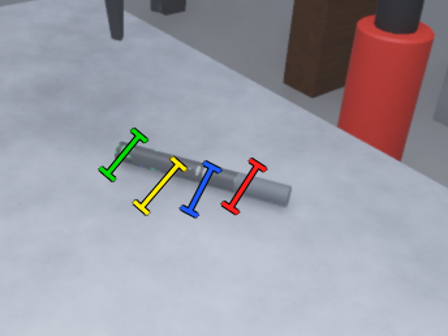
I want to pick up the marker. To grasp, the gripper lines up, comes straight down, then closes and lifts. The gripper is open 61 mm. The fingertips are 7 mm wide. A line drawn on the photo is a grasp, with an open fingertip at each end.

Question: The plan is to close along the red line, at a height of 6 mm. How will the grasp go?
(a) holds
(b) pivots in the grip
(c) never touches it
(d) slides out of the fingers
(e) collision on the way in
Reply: a
